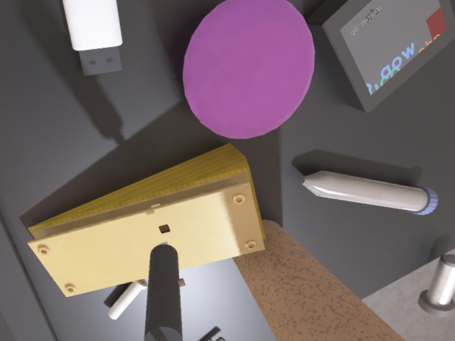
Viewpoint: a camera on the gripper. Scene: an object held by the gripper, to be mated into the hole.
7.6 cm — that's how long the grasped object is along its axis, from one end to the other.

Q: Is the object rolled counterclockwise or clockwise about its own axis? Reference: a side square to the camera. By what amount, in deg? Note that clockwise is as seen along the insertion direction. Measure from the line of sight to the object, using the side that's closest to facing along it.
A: Can't tell exactly from this view: somewhere between 5 degrees clockwise and 28 degrees counterclockwise. I'd look again from closer, or from another side.

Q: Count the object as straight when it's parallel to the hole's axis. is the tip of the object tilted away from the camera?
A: yes

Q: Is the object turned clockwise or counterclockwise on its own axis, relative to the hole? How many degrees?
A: Can't tell exactly from this view: somewhere between 23 degrees clockwise and 11 degrees counterclockwise. I'd look again from closer, or from another side.
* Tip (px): [164, 245]
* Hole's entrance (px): [164, 228]
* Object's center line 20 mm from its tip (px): [163, 275]
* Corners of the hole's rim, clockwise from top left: [158, 226], [167, 223], [170, 231], [161, 233]
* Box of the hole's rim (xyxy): [158, 223, 170, 233]
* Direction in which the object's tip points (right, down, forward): [-0.03, -0.43, 0.90]
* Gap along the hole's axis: 10.8 mm
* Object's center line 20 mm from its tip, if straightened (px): [163, 282]
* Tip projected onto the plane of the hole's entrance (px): [164, 228]
